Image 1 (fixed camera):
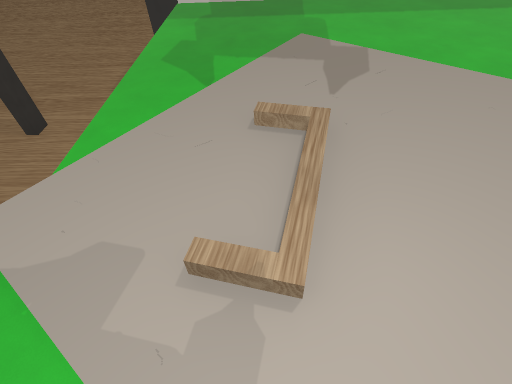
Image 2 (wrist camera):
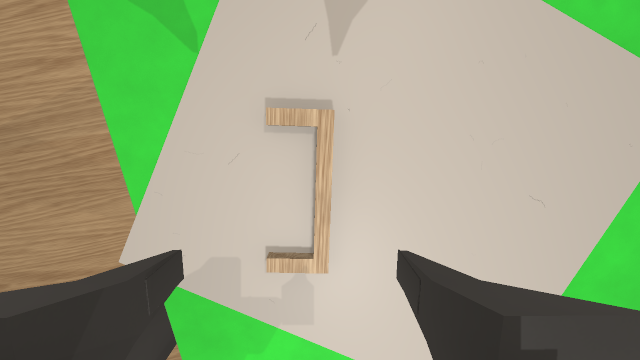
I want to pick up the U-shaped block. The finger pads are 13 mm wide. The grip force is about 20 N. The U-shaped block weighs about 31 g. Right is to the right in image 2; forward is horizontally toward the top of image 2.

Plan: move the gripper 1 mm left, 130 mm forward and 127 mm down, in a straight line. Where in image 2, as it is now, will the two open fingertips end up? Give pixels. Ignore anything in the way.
(245, 34) and (355, 36)

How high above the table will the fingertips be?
30 mm

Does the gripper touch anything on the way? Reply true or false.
false
